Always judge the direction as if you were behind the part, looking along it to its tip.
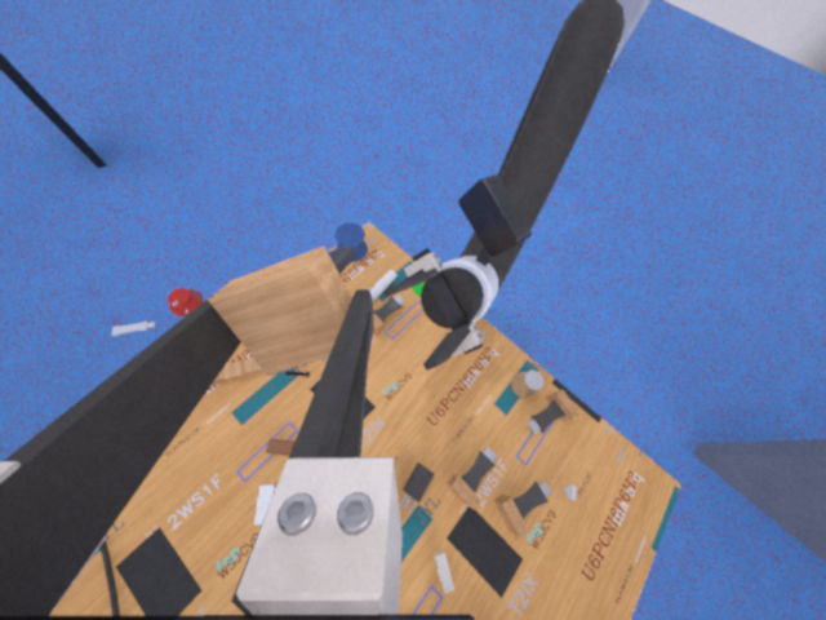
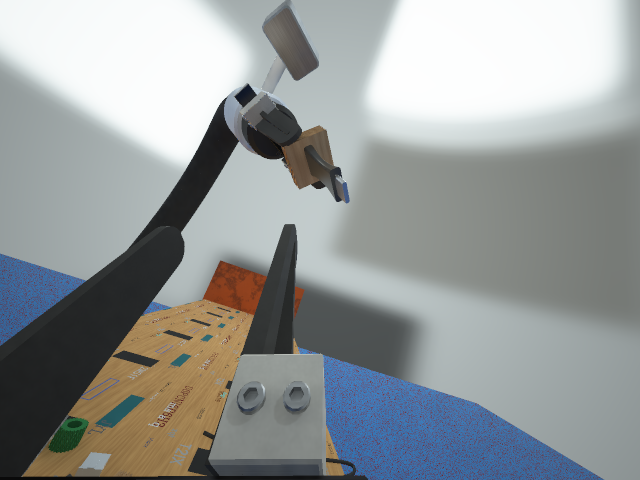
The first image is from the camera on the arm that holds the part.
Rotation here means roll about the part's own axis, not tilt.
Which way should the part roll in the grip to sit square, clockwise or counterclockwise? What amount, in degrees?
19 deg clockwise
